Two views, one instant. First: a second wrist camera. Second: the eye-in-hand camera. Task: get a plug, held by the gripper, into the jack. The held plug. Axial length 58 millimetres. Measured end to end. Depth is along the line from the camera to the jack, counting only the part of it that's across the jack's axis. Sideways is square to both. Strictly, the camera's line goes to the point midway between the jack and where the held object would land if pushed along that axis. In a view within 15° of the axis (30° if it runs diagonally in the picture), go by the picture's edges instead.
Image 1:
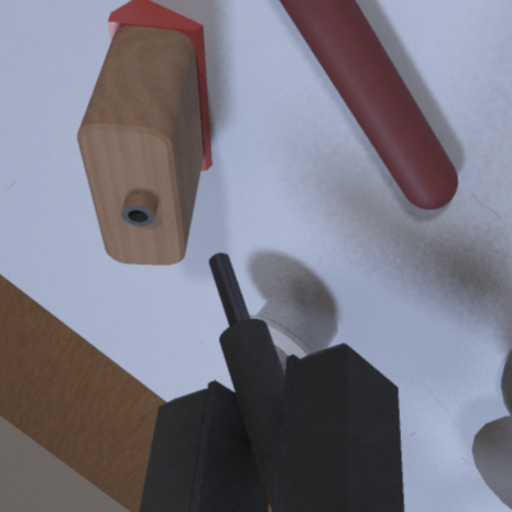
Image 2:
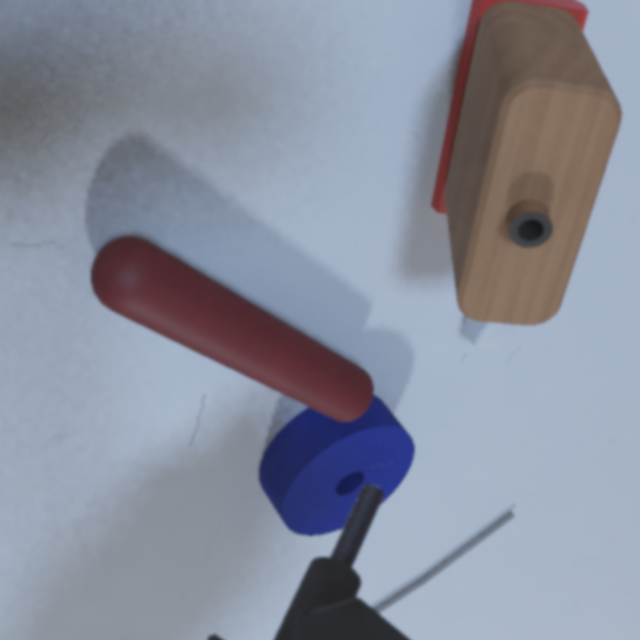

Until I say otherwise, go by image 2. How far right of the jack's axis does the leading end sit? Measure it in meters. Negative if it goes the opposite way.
-0.0312

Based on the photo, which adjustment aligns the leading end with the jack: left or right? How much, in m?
0.0312 m right

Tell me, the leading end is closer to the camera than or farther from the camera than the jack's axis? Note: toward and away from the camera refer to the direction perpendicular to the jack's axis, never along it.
farther

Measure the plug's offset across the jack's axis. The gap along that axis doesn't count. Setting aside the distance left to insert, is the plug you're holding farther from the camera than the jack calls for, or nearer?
Farther

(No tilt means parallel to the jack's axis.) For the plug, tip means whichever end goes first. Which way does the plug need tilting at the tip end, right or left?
Left

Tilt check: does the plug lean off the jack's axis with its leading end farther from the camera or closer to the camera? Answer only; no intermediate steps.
farther

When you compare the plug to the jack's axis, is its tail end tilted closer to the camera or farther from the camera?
closer

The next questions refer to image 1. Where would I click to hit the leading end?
[218, 257]

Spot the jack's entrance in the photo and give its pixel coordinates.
[138, 216]

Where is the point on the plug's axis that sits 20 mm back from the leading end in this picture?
[246, 342]

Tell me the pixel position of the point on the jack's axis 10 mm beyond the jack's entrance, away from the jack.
[130, 247]

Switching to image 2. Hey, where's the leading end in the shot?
[374, 489]

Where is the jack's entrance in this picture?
[530, 230]

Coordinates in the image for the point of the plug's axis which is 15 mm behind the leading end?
[342, 559]

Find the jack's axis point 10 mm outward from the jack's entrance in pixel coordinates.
[539, 264]

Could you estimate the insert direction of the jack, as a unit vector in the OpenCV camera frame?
[-0.09, -0.74, 0.66]

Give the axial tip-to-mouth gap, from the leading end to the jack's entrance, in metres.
0.0349

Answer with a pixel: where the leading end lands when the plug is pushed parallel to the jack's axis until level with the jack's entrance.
[372, 346]

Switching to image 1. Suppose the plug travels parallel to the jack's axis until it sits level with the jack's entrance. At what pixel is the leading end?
[236, 134]

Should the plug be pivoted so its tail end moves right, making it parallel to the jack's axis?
no

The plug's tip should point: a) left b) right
b
